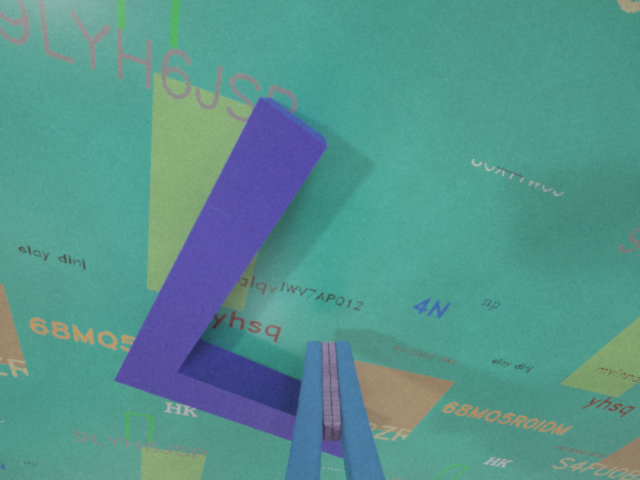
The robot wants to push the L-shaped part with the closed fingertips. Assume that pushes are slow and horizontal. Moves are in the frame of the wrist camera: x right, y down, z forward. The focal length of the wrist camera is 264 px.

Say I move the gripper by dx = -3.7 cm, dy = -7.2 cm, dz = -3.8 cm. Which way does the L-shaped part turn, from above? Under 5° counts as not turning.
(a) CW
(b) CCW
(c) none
b

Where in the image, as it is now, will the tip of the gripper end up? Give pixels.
[188, 134]

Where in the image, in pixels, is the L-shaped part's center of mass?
[243, 343]

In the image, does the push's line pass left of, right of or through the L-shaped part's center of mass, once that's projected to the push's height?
Right of it

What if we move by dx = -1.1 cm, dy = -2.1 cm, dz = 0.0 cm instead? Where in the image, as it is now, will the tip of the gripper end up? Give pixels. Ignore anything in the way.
[301, 297]

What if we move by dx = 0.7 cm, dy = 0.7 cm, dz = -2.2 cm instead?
[352, 398]
